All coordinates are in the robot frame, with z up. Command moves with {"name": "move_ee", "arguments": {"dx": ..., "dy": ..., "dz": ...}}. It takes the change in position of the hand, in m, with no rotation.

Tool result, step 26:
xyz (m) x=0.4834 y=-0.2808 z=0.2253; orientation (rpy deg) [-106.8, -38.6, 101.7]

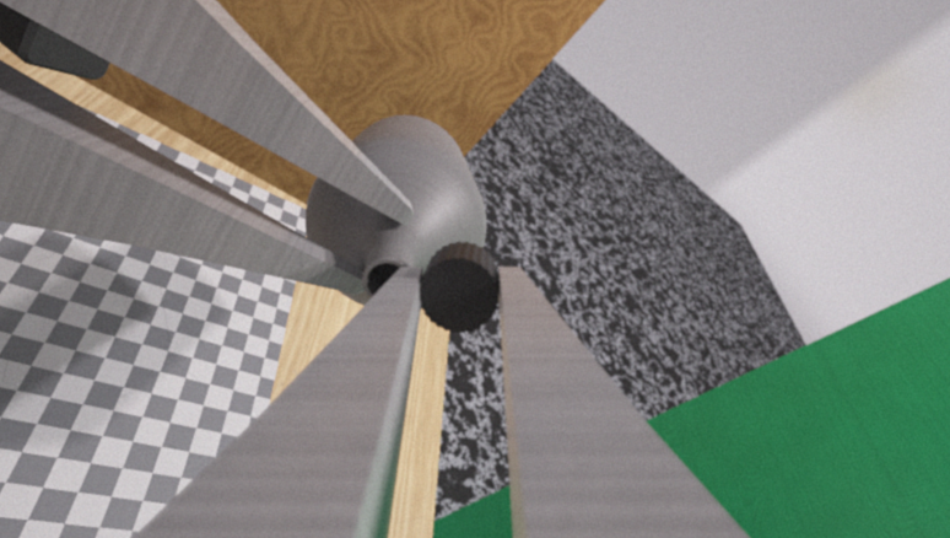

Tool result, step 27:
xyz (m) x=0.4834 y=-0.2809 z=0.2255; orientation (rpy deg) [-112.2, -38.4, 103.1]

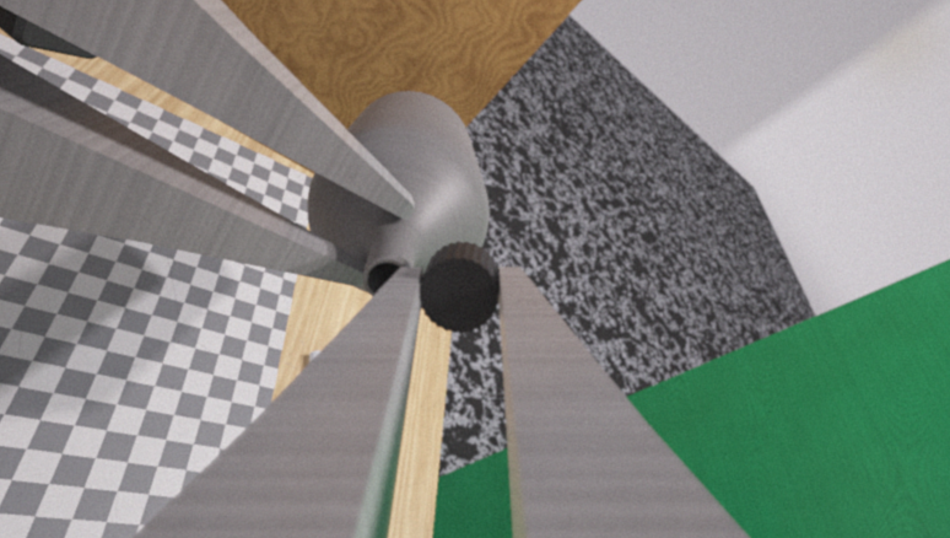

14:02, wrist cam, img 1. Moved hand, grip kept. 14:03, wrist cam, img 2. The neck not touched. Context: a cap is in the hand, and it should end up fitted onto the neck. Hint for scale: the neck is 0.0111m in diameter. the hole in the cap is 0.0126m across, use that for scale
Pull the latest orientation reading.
[-112.2, -38.4, 103.1]
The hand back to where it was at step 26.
{"name": "move_ee", "arguments": {"dx": 0.0000, "dy": 0.0001, "dz": -0.0002}}
